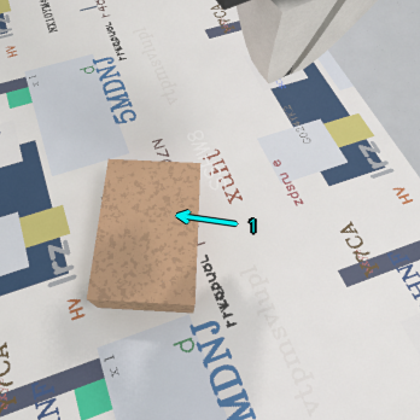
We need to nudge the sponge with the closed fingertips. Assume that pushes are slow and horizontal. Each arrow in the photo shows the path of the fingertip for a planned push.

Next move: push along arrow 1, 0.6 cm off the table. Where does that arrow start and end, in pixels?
From (235, 223) to (178, 215)

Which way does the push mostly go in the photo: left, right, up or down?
left

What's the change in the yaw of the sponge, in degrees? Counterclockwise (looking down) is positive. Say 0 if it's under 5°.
26
